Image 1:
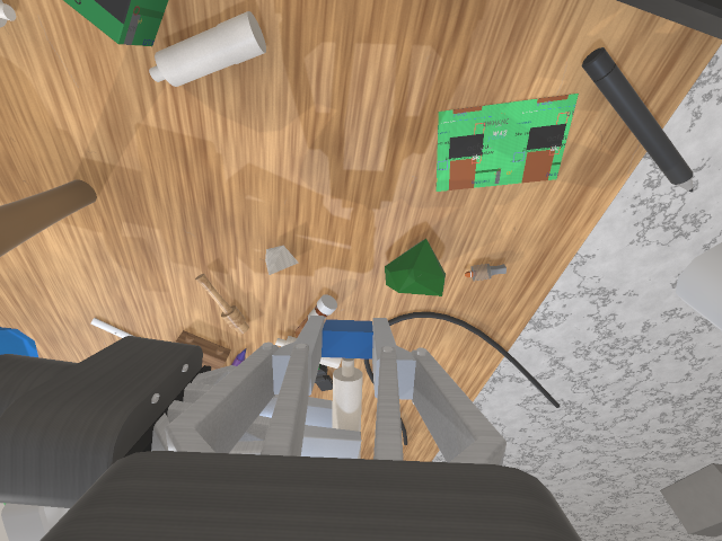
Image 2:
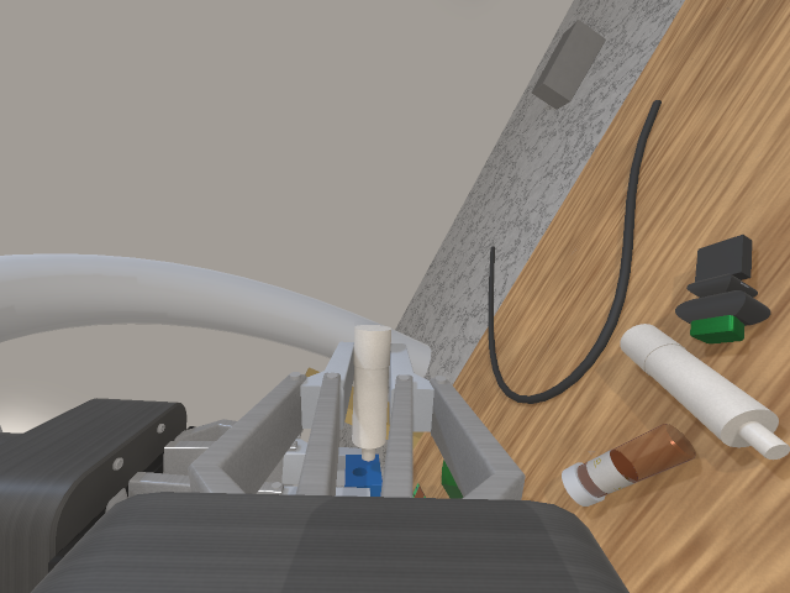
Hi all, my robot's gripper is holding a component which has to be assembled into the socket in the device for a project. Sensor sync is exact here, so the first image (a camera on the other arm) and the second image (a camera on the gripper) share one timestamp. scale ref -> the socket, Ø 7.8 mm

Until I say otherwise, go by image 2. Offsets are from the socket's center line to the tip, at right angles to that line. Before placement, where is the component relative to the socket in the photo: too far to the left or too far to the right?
It's too far to the right.

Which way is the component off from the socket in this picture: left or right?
right

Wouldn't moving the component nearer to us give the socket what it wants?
Yes

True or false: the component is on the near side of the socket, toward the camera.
False

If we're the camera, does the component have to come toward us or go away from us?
toward us
